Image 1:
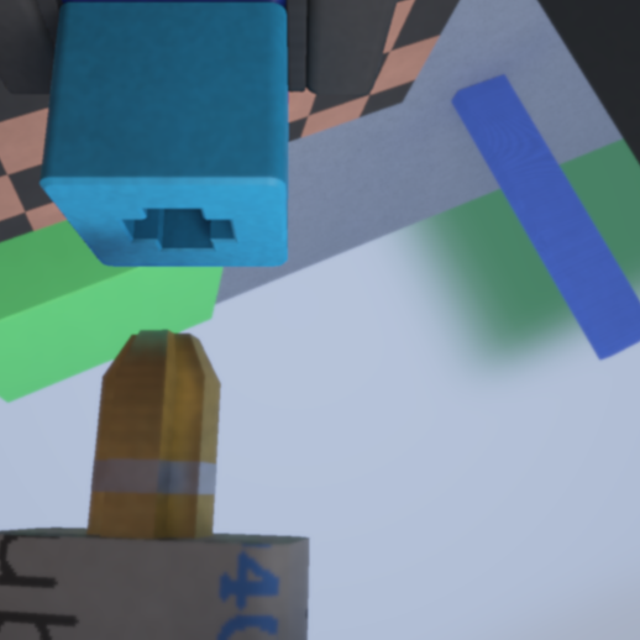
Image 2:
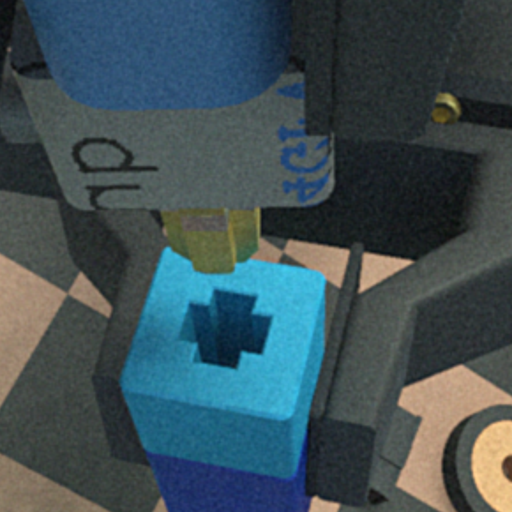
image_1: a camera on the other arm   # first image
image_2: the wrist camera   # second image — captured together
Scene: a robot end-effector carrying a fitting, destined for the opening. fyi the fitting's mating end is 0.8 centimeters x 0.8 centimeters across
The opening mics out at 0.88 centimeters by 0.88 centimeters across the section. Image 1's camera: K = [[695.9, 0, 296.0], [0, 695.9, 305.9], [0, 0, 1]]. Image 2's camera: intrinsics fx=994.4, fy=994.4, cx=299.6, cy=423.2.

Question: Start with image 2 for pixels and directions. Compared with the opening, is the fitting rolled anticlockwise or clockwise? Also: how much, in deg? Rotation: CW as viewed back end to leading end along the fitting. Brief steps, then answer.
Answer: Across its leading end, its midline runs from (195, 254) to (244, 253)
Matched to the opening, that would run from (196, 250) to (244, 257)
So it's rolled about 12° anticlockwise
Answer: Anticlockwise, 12°

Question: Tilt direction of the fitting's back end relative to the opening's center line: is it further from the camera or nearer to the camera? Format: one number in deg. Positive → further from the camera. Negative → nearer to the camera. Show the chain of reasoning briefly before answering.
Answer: Leading end at (220, 253)
20 mm back along its center line: (190, 106)
If it were straight, that would be at (198, 101)
The difference has a component of 3.5 px nearer to the camera
At about 9.99 px/mm, that's 3.5 / 9.99 = 0.4 mm
Its back end leans asin(0.4 / 20) = 1° that way, so its leading end points further from the camera
Answer: -1

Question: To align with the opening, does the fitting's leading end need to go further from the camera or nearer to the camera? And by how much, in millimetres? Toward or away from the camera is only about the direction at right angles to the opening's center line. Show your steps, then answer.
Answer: Image 2: leading end at (220, 253), opening at (224, 327)
Image 1: leading end at (165, 336), opening at (179, 231)
Let g be the gap along the axis, d the offset away from image 2's camera, and s the offset to the right in image 2
s ≈ 0.6 mm
In image 2 it looks 6.9 mm out along the axis: 0.52 g + 0.85 d - 0.01 s = 6.9
In image 1 it looks 8.1 mm out along the axis: 0.92 g - 0.33 d - 0.2 s = 8.1
Solving: g = 9.7 mm, d = 2.2 mm
Answer: Nearer, 2.2 mm

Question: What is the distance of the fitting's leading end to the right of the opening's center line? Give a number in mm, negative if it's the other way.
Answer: 0.6

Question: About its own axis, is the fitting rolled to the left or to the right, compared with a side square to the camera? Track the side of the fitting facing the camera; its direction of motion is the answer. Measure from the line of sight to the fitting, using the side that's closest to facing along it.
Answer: Left

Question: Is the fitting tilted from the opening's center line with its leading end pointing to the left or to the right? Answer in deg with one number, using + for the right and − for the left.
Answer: 2
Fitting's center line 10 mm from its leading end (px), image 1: (155, 470)
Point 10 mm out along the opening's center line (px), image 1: (173, 348)
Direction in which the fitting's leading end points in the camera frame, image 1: [0.03, -0.97, 0.26]
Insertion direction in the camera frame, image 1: [0.00, -0.96, 0.29]
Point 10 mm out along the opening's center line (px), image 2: (216, 271)
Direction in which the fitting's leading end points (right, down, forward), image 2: [0.04, 0.41, 0.91]
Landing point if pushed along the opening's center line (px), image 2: (227, 308)
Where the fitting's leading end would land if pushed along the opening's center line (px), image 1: (172, 220)

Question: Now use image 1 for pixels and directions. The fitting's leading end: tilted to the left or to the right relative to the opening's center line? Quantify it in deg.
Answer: Right, 1°

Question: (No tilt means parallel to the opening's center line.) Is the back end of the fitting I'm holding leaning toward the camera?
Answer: No.

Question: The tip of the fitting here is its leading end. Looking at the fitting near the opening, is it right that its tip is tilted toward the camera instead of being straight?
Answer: Yes
